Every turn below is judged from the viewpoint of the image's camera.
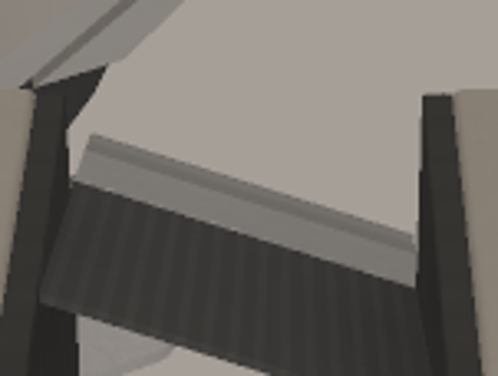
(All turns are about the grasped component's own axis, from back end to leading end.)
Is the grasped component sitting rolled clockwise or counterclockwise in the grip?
Clockwise
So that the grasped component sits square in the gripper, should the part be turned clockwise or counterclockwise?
Counterclockwise
